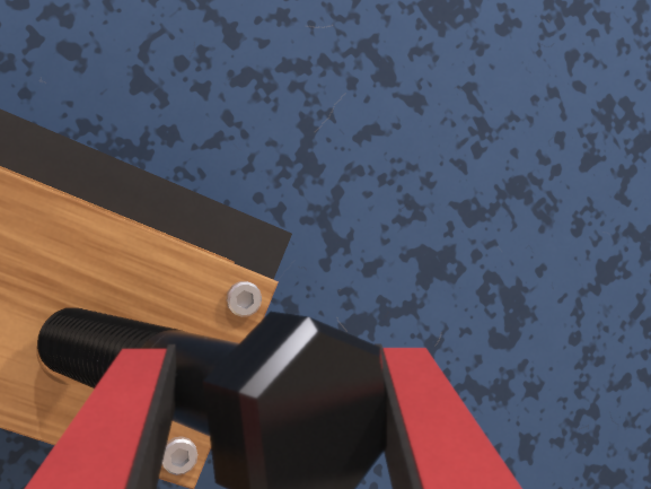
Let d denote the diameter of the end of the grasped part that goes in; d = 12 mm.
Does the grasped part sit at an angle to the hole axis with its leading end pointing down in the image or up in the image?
Down
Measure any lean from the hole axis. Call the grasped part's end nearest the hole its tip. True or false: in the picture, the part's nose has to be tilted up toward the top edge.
True
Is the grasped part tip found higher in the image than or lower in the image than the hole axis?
Higher
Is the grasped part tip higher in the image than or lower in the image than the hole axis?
Higher
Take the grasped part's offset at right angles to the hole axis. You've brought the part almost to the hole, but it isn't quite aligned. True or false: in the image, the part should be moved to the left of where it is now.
False
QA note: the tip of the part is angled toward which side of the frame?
Left
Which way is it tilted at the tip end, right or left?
left
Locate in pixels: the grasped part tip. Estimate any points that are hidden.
[68, 340]
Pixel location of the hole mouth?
[75, 348]
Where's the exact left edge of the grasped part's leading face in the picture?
[36, 343]
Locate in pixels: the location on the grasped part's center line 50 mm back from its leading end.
[209, 384]
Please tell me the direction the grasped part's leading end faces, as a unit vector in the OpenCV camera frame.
[-0.60, 0.05, 0.80]
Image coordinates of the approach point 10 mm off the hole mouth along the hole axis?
[74, 360]
